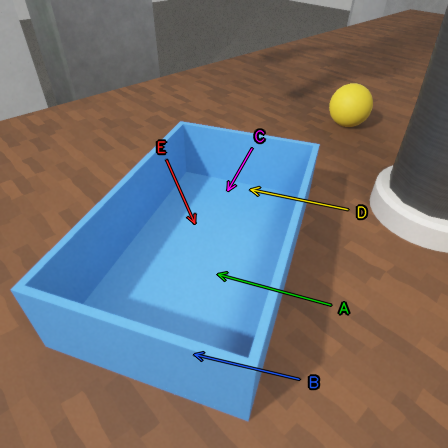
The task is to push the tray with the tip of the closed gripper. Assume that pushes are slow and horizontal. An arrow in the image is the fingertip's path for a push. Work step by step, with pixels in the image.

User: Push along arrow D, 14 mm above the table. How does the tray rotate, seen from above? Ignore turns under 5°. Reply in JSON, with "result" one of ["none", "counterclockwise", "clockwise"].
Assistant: Center of mass: (205, 237)
Path: (347, 209) to (251, 189)
Looking along the push, its line passes 64 mm right of the center of mass.
Pushing on the right turns it counterclockwise.
Answer: {"result": "counterclockwise"}
